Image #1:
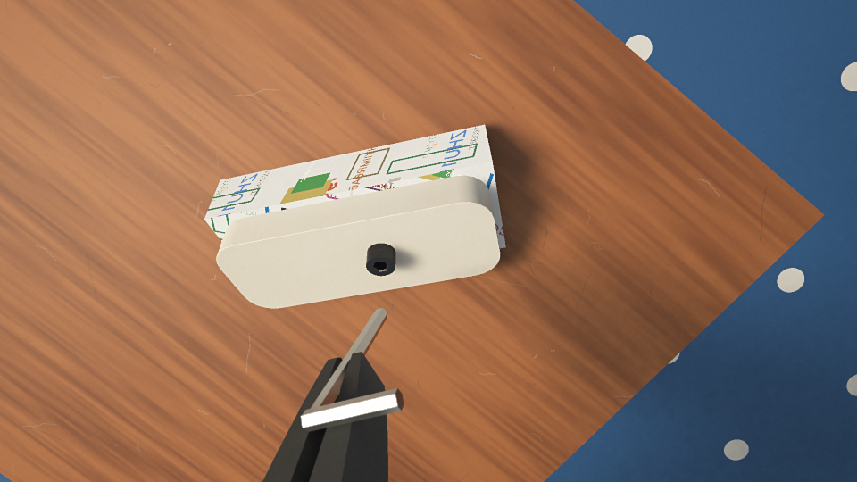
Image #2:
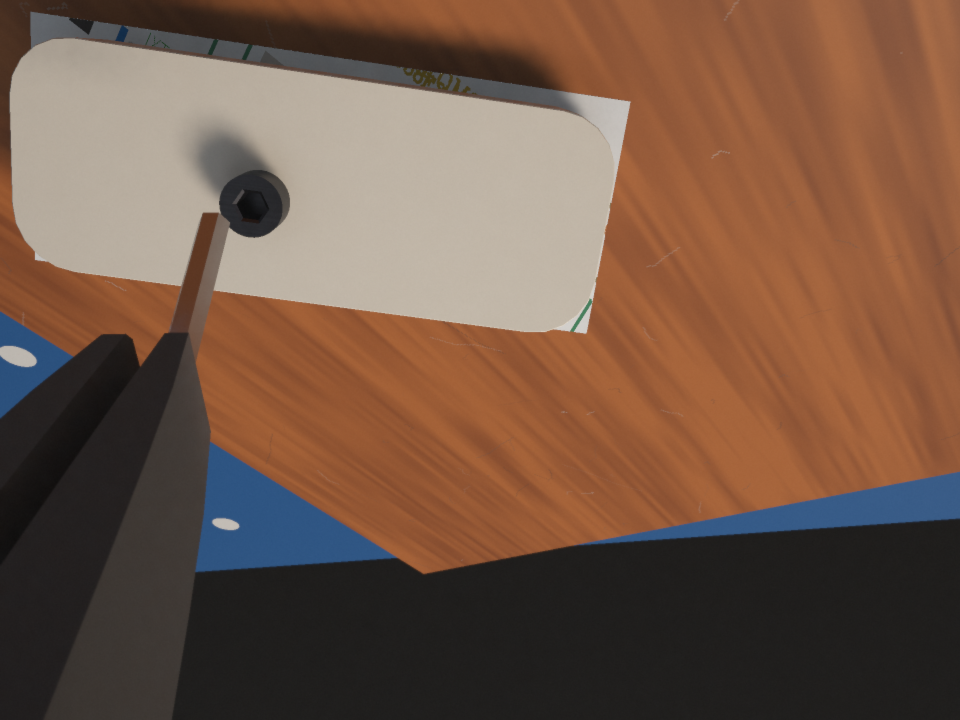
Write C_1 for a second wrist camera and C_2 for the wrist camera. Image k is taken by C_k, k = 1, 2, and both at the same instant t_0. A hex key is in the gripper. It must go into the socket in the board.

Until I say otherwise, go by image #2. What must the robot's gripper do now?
Swing the hex key's tail end 34° toward the top of the picture, pivoting on its tip. Twist it 9° clockwise, as seen from its tail end. Move the hex key 0.5 mm right and 0.8 mm toward the bottom of the picture. Then push it straight in.
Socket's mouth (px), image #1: (380, 266)
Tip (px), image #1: (381, 313)
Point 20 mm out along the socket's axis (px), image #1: (378, 318)
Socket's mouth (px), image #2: (250, 206)
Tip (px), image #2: (214, 221)
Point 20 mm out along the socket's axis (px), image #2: (214, 230)
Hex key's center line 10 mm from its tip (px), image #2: (200, 277)
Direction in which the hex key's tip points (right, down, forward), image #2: [0.00, -0.79, 0.61]
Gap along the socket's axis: 17.8 mm
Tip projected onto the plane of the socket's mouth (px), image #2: (246, 201)
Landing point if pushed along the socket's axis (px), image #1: (383, 267)

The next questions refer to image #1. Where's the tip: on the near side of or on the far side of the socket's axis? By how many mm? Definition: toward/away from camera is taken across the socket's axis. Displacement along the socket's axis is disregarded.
0.5 mm to the far side
